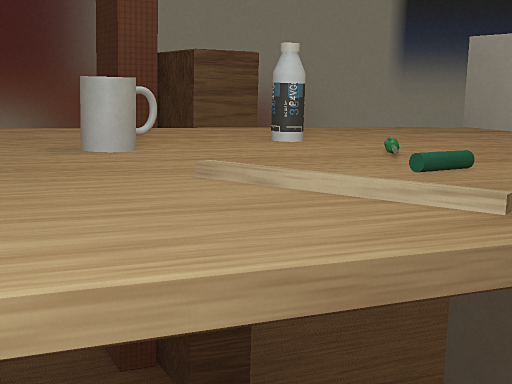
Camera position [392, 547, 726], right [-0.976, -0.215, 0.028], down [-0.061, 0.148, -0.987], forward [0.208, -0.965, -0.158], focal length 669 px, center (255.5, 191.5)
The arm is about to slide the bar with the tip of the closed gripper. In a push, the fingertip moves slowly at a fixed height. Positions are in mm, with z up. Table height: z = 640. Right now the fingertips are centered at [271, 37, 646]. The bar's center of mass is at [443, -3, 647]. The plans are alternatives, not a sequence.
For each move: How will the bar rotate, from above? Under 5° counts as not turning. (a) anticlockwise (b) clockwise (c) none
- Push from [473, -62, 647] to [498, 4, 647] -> a
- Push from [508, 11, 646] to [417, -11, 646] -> c
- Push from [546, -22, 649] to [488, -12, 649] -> c
